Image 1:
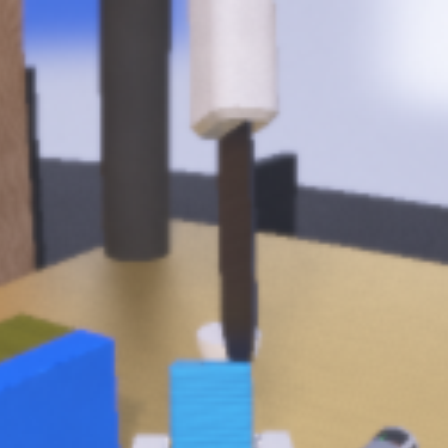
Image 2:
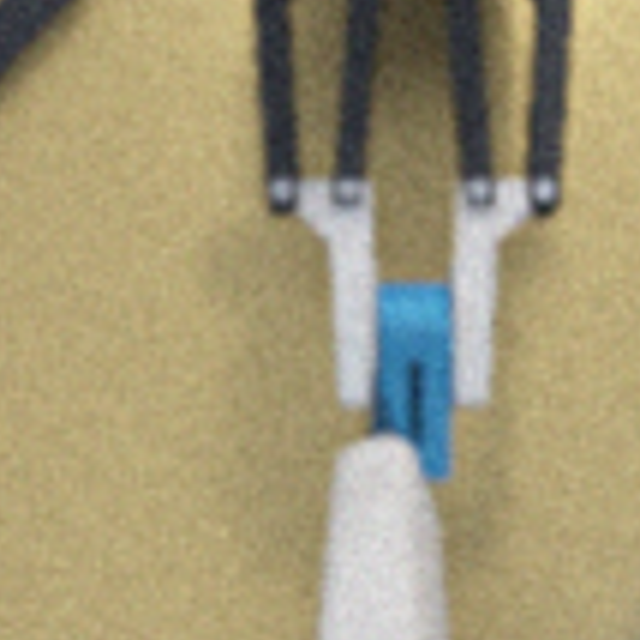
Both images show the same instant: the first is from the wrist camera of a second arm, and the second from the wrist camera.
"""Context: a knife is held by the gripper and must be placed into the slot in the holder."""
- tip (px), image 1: x=239, y=361
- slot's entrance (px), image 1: x=210, y=362
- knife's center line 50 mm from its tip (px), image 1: x=233, y=129
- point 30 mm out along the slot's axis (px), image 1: x=207, y=221
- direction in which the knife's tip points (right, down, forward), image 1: [0.02, 1.00, 0.03]
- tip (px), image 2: x=387, y=405
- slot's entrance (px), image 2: x=415, y=406
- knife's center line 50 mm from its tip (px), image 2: x=387, y=496
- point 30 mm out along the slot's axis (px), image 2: x=418, y=457
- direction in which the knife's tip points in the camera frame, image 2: [-0.01, -0.41, 0.91]
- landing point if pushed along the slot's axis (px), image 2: x=387, y=405
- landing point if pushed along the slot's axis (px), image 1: x=239, y=362

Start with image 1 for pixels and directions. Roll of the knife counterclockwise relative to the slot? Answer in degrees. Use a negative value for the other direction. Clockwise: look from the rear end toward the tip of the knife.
18

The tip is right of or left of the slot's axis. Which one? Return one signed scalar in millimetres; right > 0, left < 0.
6

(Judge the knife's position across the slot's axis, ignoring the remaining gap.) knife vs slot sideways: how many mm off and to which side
6 mm, right

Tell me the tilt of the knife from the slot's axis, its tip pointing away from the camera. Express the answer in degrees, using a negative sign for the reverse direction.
0

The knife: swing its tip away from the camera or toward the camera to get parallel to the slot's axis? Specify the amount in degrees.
0°
